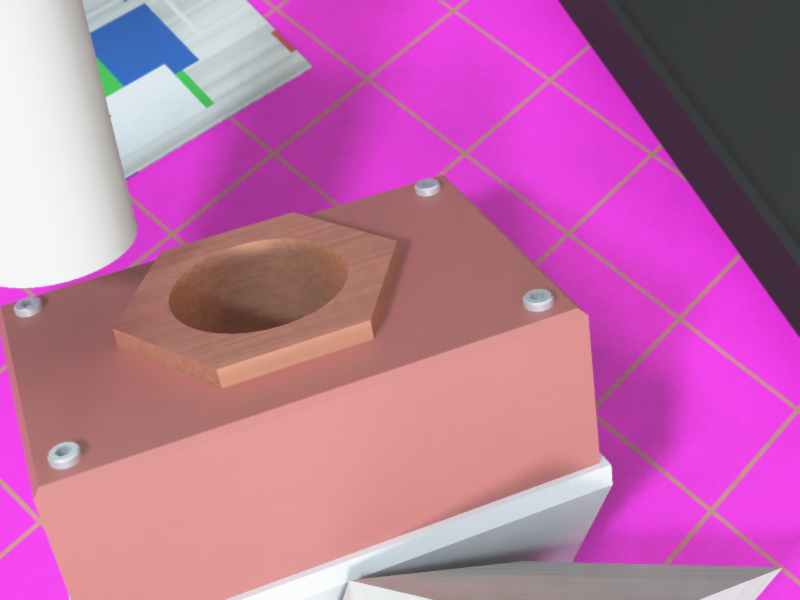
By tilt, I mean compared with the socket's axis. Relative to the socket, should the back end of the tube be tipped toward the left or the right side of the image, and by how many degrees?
Toward the left side, 2 degrees
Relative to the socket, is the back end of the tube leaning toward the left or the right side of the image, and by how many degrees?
Toward the right side, 2 degrees
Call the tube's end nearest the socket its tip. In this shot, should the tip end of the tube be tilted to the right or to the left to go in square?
It should be tilted to the right.
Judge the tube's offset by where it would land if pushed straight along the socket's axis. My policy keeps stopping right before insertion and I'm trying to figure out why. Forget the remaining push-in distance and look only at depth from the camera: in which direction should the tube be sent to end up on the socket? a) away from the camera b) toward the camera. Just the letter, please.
b
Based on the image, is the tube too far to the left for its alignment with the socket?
Yes
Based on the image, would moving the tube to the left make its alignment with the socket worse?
Yes
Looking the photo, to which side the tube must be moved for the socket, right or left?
Right
